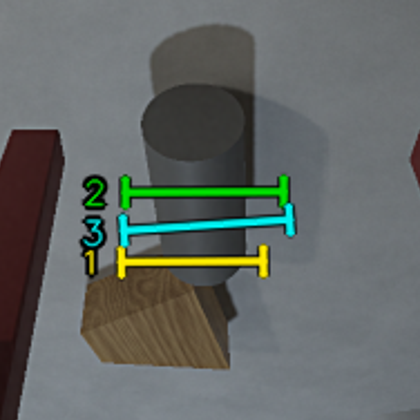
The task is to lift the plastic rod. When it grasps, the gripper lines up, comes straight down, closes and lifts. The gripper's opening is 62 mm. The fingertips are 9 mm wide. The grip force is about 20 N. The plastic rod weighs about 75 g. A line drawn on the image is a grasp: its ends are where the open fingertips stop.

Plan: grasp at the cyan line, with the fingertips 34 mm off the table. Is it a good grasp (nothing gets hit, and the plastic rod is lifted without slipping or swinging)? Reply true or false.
false
